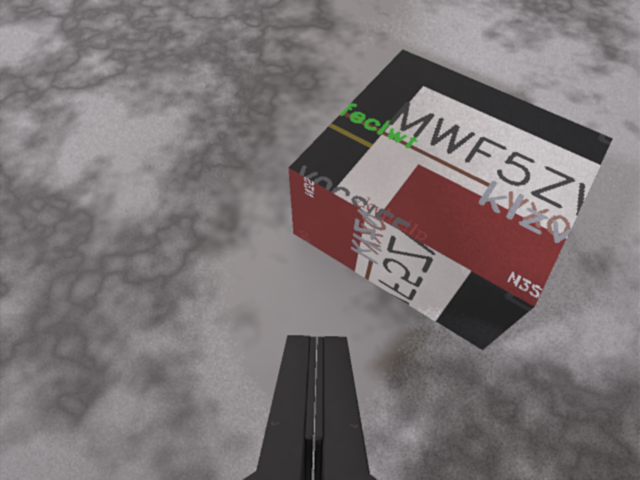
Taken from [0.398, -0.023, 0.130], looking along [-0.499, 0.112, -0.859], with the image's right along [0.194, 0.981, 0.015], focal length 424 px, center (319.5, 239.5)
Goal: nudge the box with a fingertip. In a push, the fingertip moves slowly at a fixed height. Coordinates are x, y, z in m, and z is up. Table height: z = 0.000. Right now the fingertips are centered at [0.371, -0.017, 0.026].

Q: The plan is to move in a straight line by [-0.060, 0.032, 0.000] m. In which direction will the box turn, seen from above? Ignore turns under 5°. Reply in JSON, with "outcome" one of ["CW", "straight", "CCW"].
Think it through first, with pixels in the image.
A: The push goes from [316, 359] to [378, 157].
In the image, it goes mostly up.
The center of mass is at [440, 190]. Projected to the push's height, it's at [446, 174].
The push's line passes left of the center of mass.
Pushing up, left of the center of mass, turns it clockwise.
Answer: {"outcome": "CW"}
